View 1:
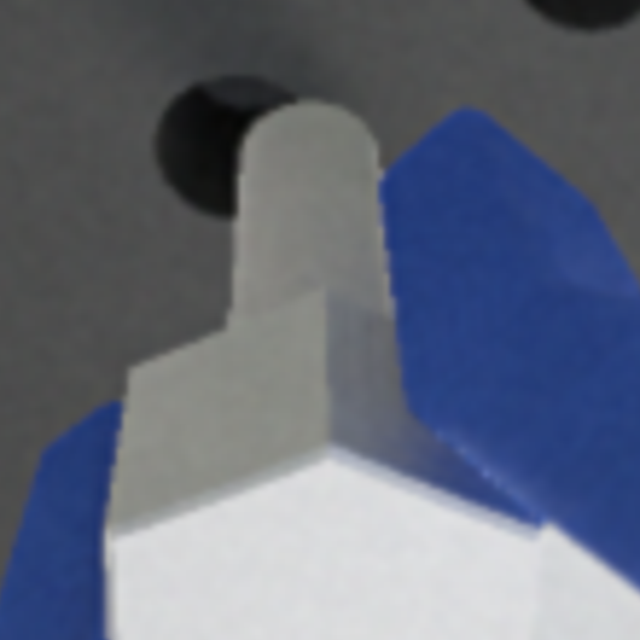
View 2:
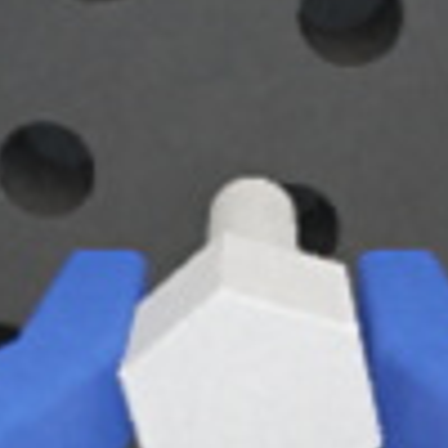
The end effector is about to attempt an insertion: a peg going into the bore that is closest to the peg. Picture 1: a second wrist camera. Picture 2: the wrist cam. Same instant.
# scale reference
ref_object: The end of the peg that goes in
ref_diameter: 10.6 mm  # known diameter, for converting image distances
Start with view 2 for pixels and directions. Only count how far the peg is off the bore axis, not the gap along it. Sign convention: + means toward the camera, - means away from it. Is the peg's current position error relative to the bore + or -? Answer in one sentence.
The error is +.

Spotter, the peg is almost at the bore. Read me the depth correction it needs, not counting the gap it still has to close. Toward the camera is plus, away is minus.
-3.8 mm

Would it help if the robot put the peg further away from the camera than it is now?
Yes

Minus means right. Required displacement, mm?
-4.7 mm

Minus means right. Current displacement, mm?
4.7 mm

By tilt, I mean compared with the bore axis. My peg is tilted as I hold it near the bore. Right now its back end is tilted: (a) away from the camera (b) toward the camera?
b
